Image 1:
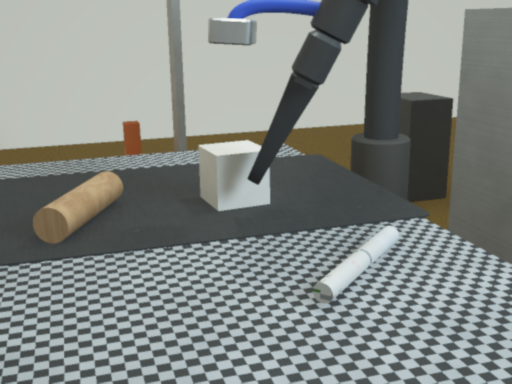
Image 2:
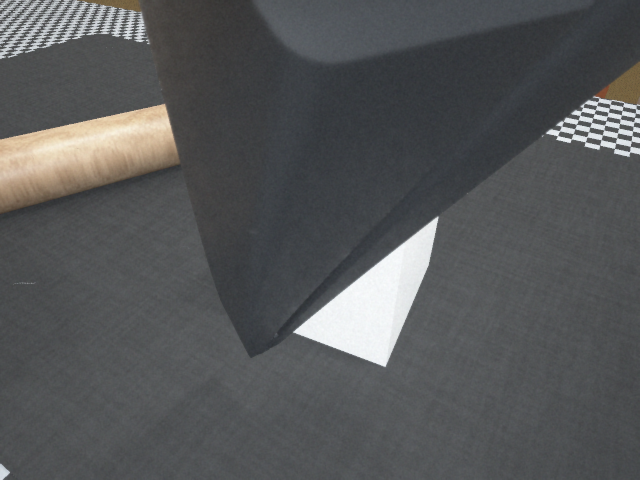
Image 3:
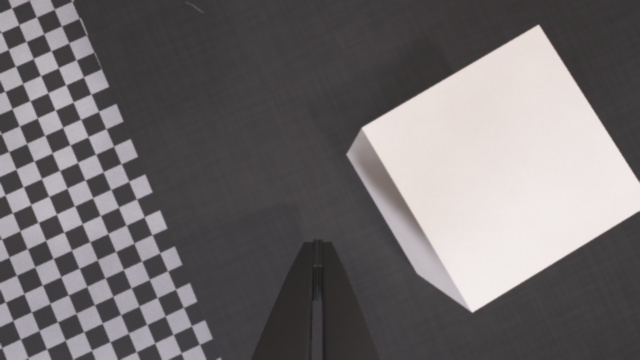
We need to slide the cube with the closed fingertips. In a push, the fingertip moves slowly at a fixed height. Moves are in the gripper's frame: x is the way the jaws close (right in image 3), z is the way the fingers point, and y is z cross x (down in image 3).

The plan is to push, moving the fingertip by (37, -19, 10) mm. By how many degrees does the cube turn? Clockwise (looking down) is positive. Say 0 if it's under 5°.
0
